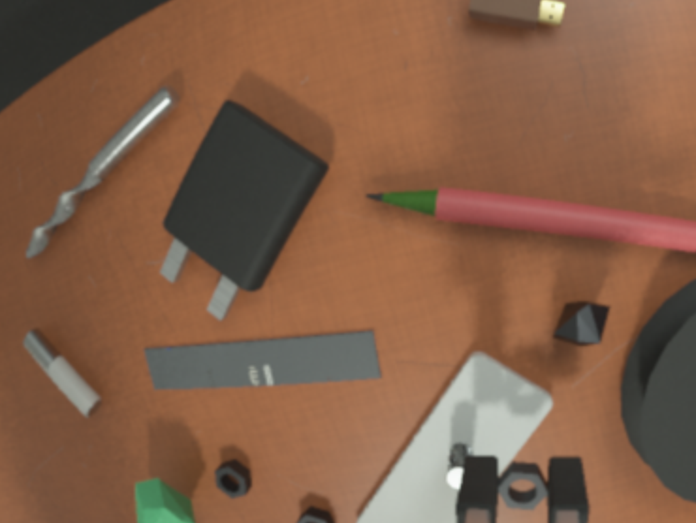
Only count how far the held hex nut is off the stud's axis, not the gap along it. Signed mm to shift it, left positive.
19 mm

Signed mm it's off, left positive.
-19 mm
